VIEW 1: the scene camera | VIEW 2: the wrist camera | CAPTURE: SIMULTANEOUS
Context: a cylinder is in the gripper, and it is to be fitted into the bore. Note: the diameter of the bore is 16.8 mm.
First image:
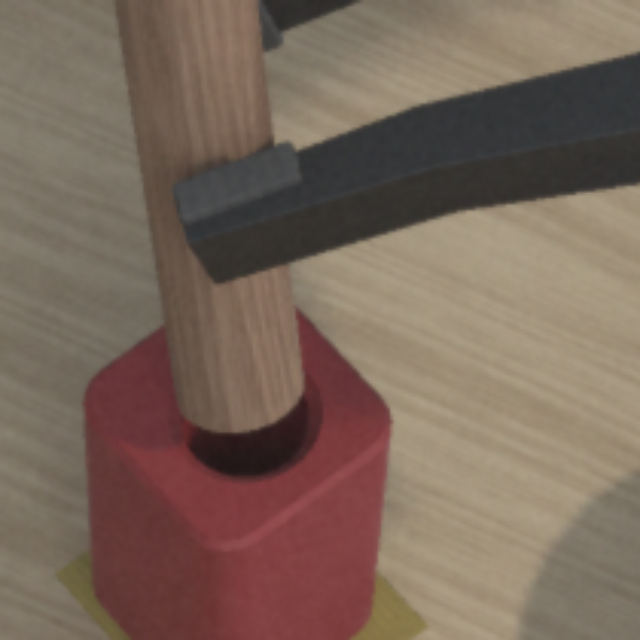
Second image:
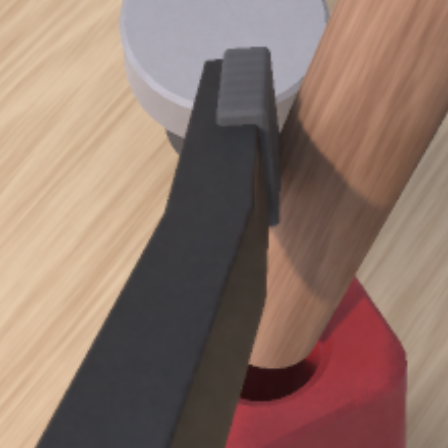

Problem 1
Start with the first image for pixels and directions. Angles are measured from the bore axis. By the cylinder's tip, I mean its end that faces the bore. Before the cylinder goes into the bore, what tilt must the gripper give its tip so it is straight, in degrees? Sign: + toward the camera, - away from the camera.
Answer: -20°

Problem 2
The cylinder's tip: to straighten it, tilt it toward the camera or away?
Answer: Away, by 20°.

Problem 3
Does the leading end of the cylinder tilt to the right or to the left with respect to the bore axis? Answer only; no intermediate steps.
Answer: right

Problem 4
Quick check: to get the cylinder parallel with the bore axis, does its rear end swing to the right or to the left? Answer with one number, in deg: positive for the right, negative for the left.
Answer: 7

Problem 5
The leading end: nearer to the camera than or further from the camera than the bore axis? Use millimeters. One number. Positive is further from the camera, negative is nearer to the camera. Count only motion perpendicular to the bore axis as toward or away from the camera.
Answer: 0.4

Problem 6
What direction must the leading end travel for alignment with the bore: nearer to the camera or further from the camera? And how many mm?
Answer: nearer, 0.4 mm
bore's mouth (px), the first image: (245, 413)
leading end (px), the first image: (239, 389)
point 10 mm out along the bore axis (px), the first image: (246, 376)
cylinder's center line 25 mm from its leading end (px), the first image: (218, 238)
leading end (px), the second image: (263, 318)
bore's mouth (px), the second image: (263, 344)
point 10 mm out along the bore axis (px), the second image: (256, 307)
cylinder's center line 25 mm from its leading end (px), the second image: (318, 209)
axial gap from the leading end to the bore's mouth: 5.9 mm
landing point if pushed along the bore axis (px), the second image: (267, 340)
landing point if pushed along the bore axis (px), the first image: (239, 411)
